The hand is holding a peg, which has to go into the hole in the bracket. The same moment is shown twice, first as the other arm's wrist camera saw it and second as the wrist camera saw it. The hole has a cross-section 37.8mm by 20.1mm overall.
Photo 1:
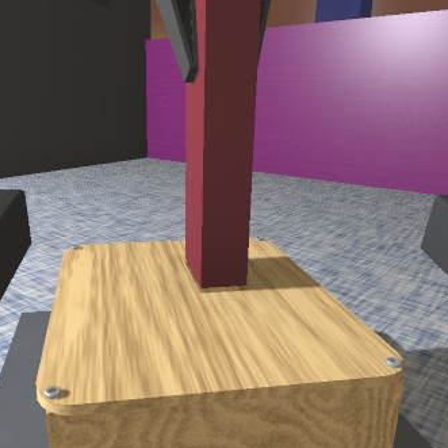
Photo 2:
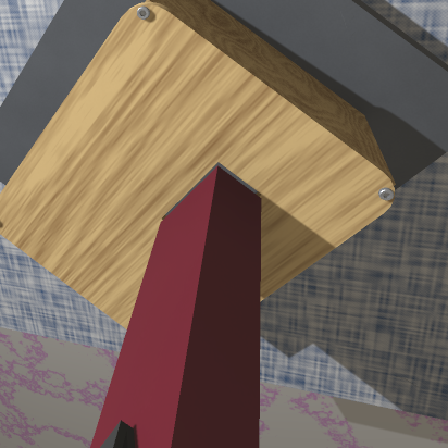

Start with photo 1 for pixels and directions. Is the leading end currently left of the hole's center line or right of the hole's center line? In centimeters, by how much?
0.00 cm
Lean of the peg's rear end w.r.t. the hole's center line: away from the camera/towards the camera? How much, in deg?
0 deg
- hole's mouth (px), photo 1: (213, 275)
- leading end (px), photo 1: (213, 270)
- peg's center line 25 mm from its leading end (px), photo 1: (215, 218)
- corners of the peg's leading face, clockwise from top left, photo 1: (185, 258), (224, 256), (246, 285), (200, 288)
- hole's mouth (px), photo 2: (208, 207)
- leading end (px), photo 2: (208, 210)
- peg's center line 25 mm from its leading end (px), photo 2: (199, 260)
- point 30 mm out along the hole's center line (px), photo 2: (198, 266)
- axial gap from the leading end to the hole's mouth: 0.22 cm
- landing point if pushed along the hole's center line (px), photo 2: (209, 207)
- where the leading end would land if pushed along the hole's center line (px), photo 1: (213, 275)
